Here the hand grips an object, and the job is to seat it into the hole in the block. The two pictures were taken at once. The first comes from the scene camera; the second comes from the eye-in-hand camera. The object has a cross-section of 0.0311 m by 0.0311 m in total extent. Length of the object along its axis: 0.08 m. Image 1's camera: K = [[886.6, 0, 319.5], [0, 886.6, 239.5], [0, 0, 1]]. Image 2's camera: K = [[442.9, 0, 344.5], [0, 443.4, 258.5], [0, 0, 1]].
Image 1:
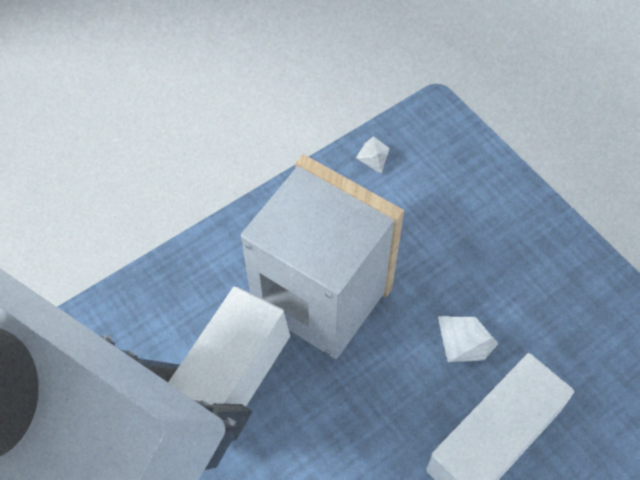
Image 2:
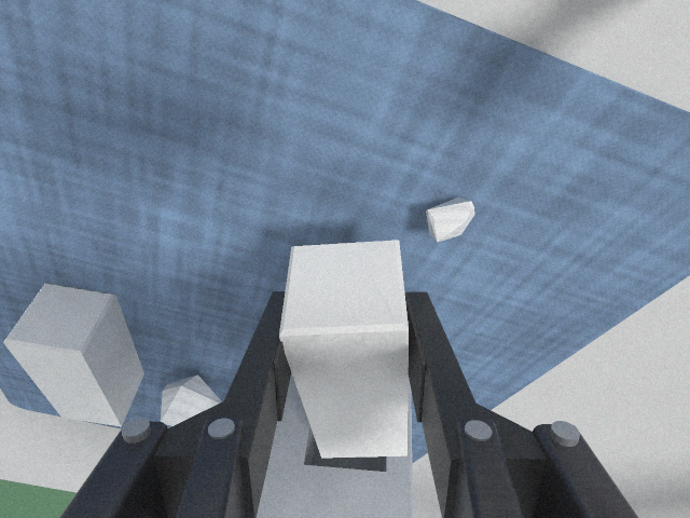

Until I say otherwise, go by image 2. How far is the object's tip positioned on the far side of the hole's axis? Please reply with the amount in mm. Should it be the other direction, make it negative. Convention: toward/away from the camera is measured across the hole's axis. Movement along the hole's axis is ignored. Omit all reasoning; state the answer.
-0.5
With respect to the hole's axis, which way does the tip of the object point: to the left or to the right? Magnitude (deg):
right, 4°
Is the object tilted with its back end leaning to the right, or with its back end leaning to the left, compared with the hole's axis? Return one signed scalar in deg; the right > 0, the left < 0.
-4
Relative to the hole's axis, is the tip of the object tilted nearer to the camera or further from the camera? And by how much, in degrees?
nearer, 2°
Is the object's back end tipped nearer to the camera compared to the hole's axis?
no
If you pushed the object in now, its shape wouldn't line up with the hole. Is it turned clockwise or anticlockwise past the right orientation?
It's turned anticlockwise past it.
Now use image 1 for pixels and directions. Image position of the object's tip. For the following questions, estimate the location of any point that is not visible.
[263, 310]
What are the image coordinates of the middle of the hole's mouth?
[284, 300]
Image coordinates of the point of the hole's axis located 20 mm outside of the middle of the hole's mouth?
[263, 328]
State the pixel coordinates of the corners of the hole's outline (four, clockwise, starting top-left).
[259, 272], [308, 302], [309, 327], [262, 298]
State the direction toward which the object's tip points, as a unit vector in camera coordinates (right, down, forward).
[0.50, -0.77, 0.41]
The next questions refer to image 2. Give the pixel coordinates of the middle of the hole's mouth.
[348, 427]
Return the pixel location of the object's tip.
[363, 417]
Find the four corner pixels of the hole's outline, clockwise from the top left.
[314, 388], [388, 393], [386, 471], [303, 464]
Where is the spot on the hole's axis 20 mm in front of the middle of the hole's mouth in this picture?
[347, 406]
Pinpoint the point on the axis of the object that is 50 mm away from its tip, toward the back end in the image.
[353, 345]
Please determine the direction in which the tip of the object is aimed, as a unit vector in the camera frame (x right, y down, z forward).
[0.10, 0.70, 0.71]
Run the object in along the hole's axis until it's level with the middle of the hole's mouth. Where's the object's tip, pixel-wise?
[363, 428]
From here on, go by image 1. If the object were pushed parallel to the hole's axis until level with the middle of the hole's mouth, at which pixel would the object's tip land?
[275, 294]
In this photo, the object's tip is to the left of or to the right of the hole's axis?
left
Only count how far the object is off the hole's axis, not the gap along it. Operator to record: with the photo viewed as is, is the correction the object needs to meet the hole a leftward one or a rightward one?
Rightward
